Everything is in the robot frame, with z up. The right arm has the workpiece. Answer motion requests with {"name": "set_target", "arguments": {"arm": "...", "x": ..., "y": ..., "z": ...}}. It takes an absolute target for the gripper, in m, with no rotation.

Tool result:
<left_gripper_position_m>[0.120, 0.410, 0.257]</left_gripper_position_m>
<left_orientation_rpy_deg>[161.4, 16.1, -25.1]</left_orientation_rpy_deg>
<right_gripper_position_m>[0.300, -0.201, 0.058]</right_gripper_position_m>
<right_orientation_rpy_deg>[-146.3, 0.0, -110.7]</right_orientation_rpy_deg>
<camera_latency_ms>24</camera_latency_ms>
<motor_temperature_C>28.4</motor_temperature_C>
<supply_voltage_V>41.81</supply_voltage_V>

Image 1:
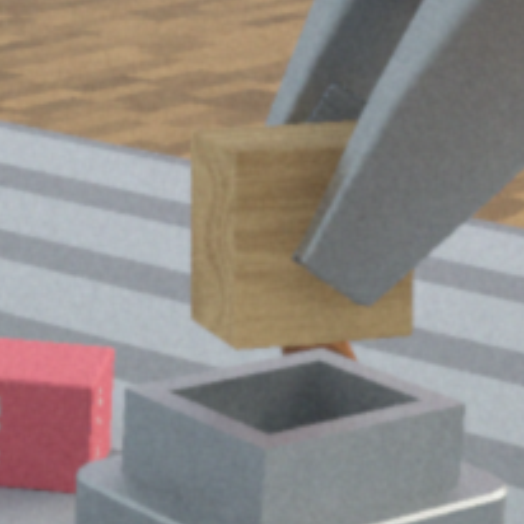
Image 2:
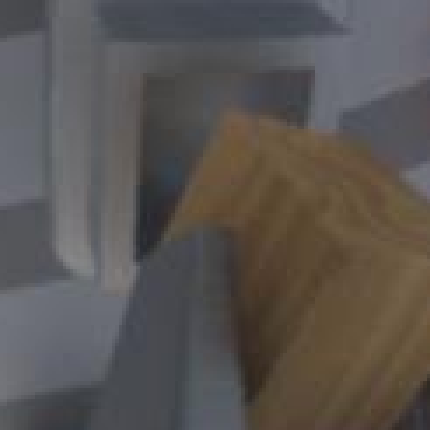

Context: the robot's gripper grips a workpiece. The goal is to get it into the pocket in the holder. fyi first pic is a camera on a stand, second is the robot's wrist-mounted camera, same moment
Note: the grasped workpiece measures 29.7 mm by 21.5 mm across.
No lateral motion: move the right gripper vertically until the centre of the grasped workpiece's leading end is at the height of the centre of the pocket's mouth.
{"name": "set_target", "arguments": {"arm": "right", "x": 0.300, "y": -0.201, "z": 0.047}}
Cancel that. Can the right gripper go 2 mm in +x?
{"name": "set_target", "arguments": {"arm": "right", "x": 0.302, "y": -0.201, "z": 0.058}}
